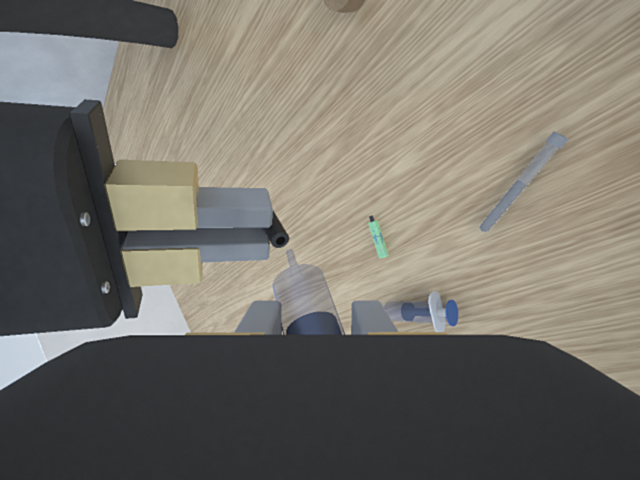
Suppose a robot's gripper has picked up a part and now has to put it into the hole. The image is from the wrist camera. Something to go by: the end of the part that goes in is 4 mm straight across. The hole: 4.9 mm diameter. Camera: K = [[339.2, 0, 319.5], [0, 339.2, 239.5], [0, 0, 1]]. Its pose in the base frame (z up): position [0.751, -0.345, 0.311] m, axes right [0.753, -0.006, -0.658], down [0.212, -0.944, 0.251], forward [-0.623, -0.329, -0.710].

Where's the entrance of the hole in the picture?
(280, 240)
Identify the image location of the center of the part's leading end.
(289, 251)
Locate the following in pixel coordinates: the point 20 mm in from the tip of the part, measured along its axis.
(300, 287)
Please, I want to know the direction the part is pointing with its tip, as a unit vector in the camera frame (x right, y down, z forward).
[-0.27, -0.69, 0.67]
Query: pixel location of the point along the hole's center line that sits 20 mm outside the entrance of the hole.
(296, 268)
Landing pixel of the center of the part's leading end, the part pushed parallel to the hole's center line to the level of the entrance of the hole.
(280, 235)
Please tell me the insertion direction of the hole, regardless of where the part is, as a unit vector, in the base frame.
[-0.87, 0.32, -0.38]
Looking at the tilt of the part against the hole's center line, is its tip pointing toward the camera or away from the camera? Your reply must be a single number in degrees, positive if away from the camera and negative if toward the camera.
-3.6
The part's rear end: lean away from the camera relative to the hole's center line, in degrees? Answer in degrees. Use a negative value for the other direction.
+3.6
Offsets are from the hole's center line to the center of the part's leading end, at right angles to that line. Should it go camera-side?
No.
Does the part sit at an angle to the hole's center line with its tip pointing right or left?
right
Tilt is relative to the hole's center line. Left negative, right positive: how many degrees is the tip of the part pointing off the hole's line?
9.9°
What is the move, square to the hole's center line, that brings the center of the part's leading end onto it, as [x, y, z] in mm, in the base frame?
[-0.7, -2.8, -0.6]
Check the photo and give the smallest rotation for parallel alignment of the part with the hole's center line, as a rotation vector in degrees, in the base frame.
[-1, 7, 8]
